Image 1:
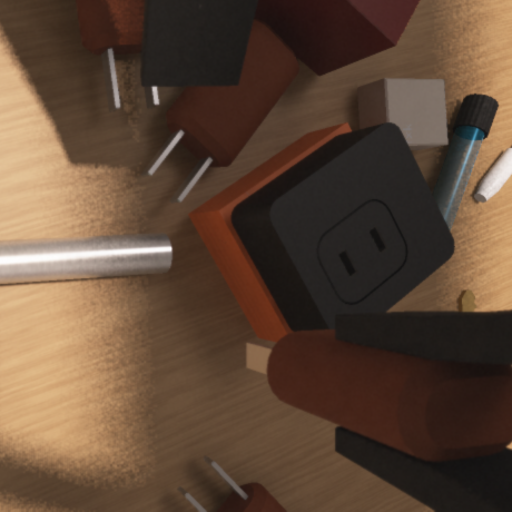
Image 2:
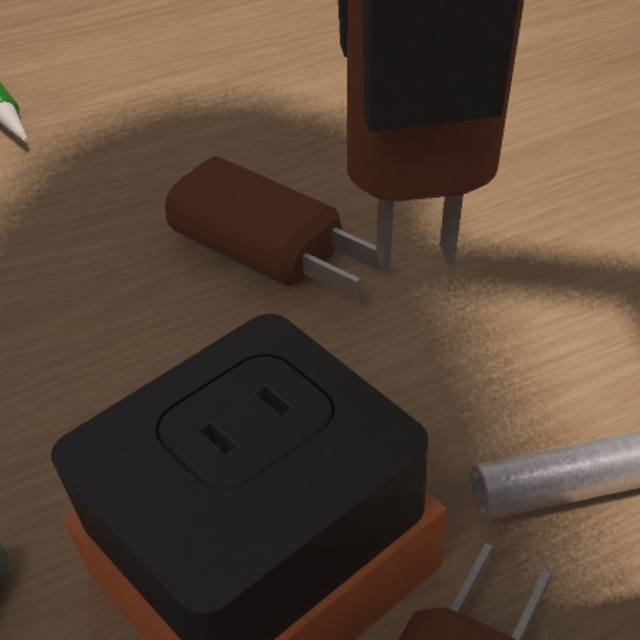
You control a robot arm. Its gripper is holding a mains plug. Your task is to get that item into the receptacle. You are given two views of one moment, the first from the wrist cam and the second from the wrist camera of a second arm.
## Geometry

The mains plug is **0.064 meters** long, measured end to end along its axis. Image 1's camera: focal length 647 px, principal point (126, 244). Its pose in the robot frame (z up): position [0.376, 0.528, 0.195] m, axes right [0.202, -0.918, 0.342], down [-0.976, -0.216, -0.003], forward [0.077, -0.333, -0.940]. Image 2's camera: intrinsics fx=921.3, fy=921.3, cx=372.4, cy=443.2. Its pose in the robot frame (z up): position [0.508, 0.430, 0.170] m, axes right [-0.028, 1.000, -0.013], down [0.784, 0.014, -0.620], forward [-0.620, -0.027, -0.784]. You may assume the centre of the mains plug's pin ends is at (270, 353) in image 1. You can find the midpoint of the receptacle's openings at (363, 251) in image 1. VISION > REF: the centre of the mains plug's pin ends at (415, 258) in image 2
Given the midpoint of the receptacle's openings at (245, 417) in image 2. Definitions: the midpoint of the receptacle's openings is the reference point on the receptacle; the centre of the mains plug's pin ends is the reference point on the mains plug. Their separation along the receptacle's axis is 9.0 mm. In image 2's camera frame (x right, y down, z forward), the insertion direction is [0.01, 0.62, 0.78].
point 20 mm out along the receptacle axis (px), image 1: (416, 252)
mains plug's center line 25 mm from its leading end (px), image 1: (330, 370)
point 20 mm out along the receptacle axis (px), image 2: (230, 339)
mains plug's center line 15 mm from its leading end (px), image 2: (420, 194)
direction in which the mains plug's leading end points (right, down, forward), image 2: [-0.03, 0.62, 0.79]
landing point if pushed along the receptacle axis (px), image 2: (414, 293)
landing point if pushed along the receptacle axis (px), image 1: (252, 348)

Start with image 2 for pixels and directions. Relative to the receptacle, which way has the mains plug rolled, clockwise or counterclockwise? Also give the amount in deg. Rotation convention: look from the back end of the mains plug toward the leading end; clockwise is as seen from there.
32.3° clockwise

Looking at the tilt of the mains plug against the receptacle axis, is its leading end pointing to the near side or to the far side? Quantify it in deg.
0.4° to the far side

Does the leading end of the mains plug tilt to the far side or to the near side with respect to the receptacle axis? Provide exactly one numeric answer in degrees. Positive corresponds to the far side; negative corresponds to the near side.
0.4

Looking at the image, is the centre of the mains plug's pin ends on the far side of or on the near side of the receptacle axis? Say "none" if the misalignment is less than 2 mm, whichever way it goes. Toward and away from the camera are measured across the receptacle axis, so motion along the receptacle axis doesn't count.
far side

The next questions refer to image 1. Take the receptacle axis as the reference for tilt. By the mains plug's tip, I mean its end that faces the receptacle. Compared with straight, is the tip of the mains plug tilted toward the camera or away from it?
The tip is tilted 2.2° away from the camera.

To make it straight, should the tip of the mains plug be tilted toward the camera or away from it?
The tip should be tilted 2.2° toward the camera.
